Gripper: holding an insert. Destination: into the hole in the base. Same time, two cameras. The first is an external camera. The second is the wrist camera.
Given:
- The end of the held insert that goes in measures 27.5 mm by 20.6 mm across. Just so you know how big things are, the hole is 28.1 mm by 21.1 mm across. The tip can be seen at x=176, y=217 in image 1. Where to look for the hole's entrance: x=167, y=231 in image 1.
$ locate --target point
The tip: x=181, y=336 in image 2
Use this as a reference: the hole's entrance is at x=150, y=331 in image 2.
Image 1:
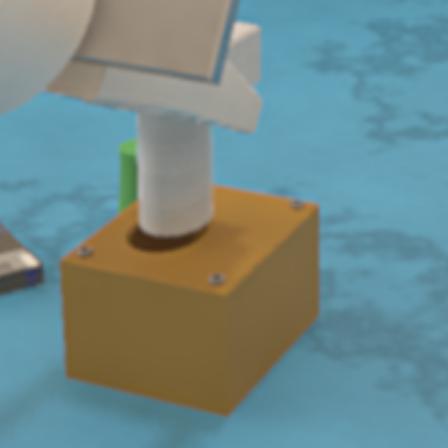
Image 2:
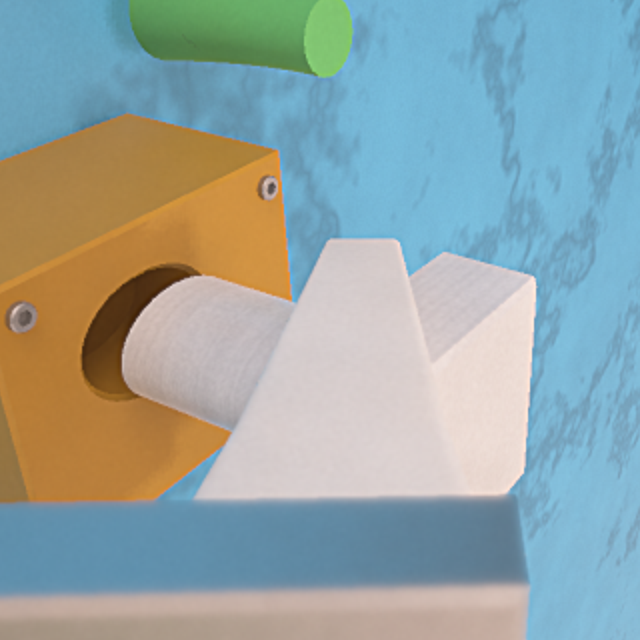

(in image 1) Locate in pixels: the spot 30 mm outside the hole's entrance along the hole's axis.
x=164, y=140
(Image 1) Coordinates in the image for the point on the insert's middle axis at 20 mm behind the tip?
x=175, y=156
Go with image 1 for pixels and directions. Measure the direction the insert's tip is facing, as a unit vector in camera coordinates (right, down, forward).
[0.00, 0.94, 0.34]
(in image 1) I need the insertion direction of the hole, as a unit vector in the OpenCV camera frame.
[0.00, 0.94, 0.34]
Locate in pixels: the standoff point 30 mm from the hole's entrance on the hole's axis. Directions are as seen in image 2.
x=288, y=381
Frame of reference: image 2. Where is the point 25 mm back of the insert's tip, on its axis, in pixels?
x=296, y=376
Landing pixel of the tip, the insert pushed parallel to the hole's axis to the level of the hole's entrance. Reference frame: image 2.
x=166, y=330
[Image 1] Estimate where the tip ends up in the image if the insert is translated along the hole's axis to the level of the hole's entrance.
x=177, y=228
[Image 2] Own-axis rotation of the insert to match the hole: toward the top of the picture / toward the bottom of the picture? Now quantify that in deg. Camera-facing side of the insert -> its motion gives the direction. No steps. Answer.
1° down
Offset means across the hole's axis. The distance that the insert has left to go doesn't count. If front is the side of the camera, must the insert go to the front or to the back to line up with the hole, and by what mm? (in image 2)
To the front, 3.8 mm.
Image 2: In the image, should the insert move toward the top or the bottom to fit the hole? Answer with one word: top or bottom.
bottom
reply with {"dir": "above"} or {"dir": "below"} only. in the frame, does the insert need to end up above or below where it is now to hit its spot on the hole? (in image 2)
{"dir": "below"}
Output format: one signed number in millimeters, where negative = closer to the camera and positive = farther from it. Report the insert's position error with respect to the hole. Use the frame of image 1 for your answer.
2.3
